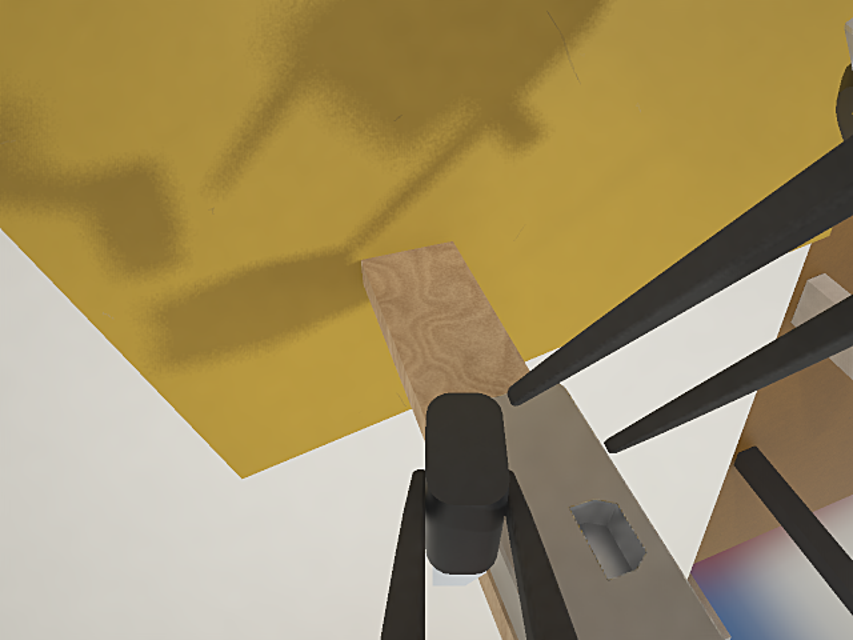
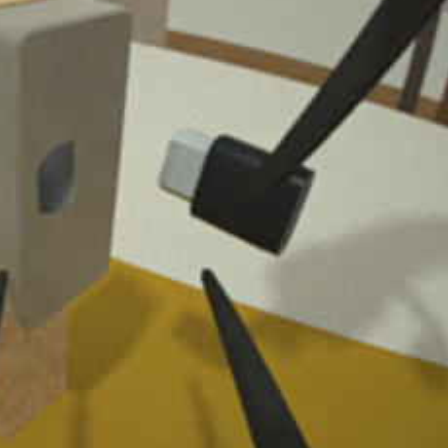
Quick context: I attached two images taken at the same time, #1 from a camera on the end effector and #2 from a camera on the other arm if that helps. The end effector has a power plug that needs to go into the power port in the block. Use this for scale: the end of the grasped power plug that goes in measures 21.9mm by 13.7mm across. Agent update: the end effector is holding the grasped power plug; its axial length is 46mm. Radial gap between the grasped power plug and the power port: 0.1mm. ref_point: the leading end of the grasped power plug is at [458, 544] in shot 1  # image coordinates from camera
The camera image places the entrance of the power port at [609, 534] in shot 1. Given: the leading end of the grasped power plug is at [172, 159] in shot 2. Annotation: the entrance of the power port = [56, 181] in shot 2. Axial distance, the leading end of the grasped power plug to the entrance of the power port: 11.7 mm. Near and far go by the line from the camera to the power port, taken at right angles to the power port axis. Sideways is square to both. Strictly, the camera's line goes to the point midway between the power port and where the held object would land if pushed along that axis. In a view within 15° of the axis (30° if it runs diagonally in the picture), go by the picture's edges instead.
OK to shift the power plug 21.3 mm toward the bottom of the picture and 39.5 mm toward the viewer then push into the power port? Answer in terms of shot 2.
No. Twist the power plug 18° anticlockwise, as seen from its rear end. Then make that move, and push it straight in.
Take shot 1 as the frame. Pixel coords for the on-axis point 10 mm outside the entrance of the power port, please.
[617, 517]
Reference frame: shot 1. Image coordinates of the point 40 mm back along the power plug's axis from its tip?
[464, 460]
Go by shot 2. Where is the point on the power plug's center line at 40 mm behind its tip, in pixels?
[279, 206]
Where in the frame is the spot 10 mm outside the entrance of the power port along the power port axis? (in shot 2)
[82, 195]
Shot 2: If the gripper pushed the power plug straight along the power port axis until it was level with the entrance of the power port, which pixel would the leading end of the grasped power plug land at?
[144, 147]
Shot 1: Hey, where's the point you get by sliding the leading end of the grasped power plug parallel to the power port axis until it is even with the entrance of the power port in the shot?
[456, 563]
